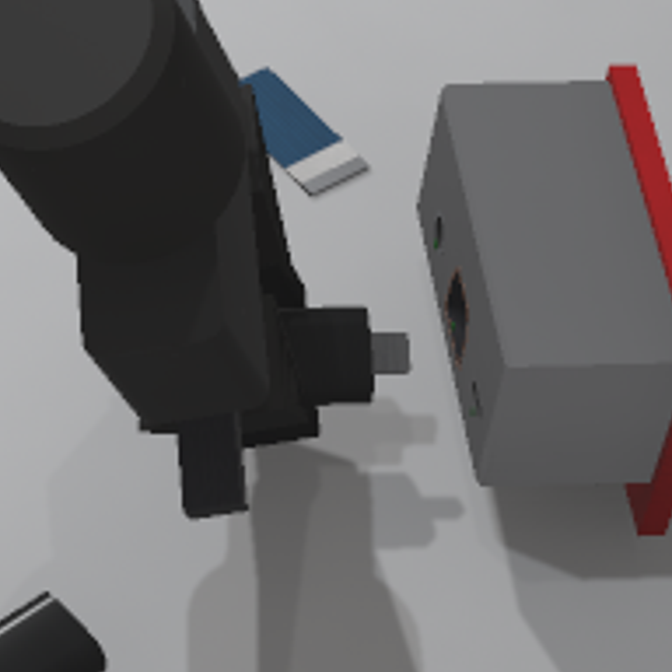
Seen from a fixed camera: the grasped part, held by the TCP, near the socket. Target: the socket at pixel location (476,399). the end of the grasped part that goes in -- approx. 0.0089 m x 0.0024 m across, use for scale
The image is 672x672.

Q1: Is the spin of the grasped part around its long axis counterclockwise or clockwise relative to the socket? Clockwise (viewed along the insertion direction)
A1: clockwise

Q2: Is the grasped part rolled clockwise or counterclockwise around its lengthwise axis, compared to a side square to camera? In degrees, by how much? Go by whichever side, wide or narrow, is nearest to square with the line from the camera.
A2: Can't tell exactly from this view: somewhere between 8.0 degrees clockwise and 32.0 degrees counterclockwise. I'd look again from closer, or from another side.

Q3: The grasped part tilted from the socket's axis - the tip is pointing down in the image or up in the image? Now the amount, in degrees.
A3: up, 0.7 degrees

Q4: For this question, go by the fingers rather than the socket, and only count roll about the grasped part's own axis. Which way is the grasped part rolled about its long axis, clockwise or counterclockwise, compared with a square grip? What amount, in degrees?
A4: Hard to tell from this view: probably between 46.0 degrees clockwise and 6.0 degrees clockwise. A closer look or another angle would help.

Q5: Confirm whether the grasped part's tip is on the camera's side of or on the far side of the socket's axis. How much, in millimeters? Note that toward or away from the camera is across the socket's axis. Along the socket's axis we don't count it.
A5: Hard to tell from this view: probably between 13 mm to the far side and 27 mm to the far side. I'd look again from closer, or from another side.

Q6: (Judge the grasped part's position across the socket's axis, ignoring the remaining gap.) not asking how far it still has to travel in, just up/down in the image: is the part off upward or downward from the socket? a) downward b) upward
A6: b

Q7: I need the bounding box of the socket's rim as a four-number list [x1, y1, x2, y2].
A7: [472, 378, 481, 420]

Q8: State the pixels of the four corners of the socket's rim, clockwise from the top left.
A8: (474, 378), (481, 412), (479, 420), (472, 386)

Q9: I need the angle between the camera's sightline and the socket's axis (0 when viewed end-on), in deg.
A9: 76.7 degrees

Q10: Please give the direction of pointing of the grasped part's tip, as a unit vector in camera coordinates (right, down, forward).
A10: [1.00, -0.04, 0.07]

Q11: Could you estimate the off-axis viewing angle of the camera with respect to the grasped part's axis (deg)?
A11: 78.1 degrees

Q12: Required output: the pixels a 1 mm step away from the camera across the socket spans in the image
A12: 1.1

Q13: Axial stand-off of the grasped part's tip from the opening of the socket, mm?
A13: 10 mm

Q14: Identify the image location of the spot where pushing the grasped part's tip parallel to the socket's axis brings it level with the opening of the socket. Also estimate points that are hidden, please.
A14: (453, 351)

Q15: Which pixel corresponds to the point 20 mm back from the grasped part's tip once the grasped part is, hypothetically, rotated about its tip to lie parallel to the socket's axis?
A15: (317, 355)
